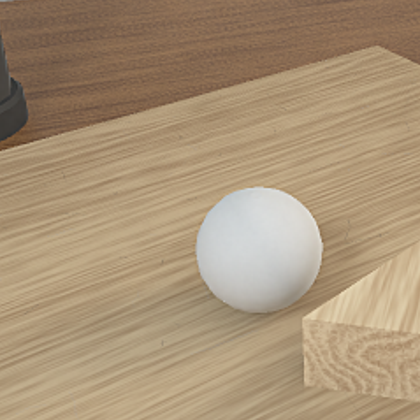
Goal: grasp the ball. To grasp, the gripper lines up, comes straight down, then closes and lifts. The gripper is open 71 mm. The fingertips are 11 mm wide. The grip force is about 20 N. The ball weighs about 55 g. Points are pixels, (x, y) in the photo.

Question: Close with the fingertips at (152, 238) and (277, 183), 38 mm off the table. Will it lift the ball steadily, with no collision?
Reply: No.
